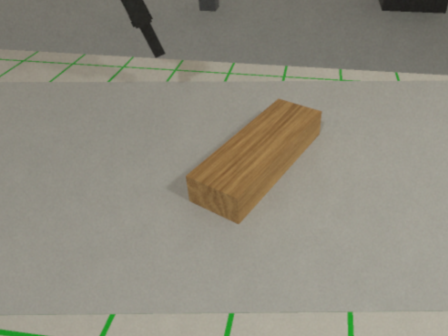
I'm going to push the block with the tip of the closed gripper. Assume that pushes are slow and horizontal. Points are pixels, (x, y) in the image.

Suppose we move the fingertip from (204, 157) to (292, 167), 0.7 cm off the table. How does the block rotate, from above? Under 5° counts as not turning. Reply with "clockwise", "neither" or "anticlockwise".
anticlockwise
